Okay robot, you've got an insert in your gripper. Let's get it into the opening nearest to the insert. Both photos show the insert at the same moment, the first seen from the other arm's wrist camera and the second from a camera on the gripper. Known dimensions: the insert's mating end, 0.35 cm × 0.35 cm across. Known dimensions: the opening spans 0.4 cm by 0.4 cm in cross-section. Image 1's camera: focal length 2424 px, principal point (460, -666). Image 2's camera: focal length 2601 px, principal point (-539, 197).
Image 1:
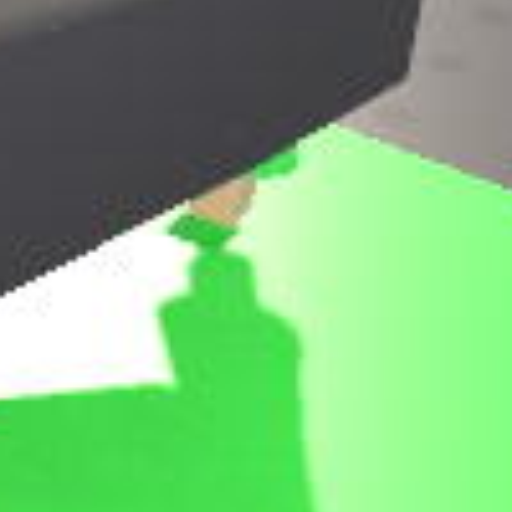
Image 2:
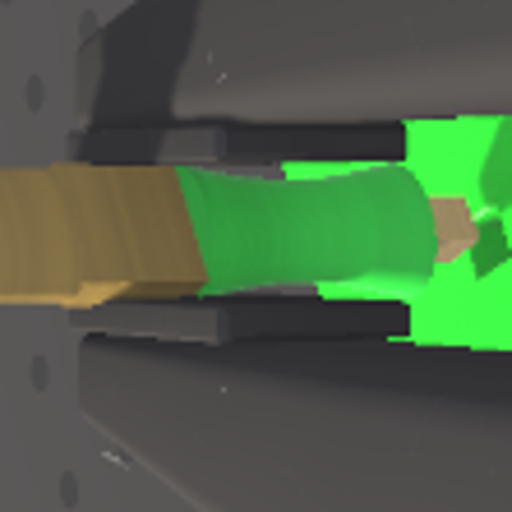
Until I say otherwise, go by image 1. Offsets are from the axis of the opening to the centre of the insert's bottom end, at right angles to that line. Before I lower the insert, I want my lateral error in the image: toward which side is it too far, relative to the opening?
The right.

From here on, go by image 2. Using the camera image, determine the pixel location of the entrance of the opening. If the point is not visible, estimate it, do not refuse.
(486, 241)

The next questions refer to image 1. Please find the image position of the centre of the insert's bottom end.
(219, 211)

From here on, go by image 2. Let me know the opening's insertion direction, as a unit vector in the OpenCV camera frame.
[0.97, -0.01, 0.26]

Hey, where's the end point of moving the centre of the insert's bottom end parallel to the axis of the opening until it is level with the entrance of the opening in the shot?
(482, 228)

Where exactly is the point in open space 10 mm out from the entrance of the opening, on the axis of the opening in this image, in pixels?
(362, 243)

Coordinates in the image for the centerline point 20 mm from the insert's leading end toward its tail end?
(208, 232)

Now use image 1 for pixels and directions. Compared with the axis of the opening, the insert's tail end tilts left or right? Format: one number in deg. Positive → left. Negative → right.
0

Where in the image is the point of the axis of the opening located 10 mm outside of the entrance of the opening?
(226, 96)

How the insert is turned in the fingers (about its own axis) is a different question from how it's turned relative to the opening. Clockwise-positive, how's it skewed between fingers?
-29°

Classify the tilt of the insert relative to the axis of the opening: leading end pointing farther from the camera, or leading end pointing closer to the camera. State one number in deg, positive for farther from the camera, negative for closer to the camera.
0

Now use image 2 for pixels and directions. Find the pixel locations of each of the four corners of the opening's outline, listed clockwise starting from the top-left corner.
(462, 227), (494, 203), (510, 255), (478, 278)

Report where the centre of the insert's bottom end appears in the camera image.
(460, 228)

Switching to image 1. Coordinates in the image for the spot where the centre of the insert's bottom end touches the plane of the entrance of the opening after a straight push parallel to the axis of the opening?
(215, 235)

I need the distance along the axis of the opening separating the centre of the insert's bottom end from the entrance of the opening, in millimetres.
1.8

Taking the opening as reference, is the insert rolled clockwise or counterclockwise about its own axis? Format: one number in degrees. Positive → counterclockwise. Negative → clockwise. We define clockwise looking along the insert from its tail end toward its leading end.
3

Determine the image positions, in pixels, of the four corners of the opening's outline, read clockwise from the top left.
(164, 231), (191, 208), (241, 228), (214, 251)

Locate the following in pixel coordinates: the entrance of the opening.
(202, 230)
